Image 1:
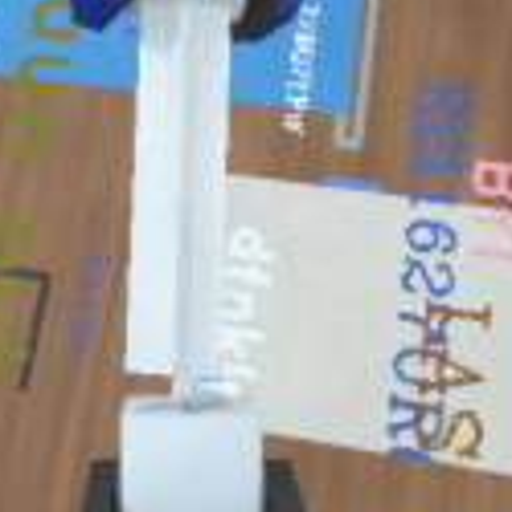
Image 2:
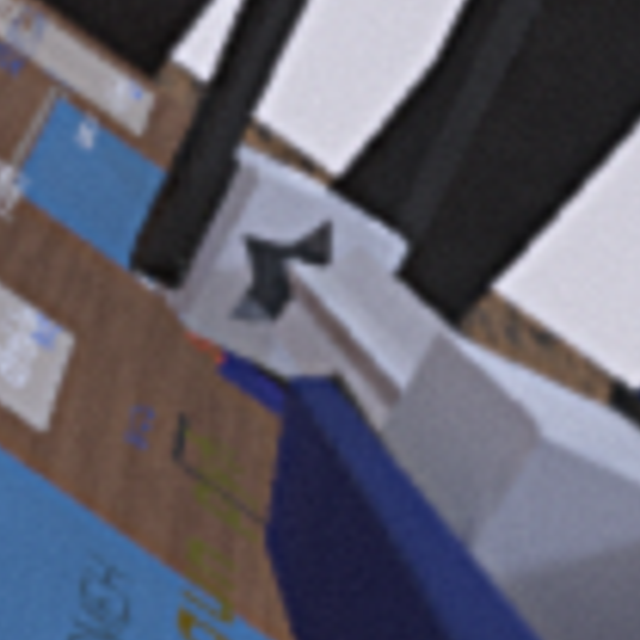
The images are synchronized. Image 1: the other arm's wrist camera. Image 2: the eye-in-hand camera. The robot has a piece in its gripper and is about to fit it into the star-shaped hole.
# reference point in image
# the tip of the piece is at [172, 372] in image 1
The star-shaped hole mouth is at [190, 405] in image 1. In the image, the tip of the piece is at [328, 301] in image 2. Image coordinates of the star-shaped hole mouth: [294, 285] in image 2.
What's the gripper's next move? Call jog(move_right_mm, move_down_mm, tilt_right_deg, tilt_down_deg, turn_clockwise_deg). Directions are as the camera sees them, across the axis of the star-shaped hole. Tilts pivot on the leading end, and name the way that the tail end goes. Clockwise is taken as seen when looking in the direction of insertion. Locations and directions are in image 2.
jog(-2.8, -0.7, 3, 0, 0)
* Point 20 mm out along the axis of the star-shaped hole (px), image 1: [190, 272]
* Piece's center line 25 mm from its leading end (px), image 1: [178, 207]
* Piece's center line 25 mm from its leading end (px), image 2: [381, 360]
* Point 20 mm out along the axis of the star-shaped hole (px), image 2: [340, 328]
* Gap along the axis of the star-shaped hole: 5 mm
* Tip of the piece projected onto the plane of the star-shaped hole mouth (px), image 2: [317, 290]
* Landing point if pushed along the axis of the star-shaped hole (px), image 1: [172, 406]
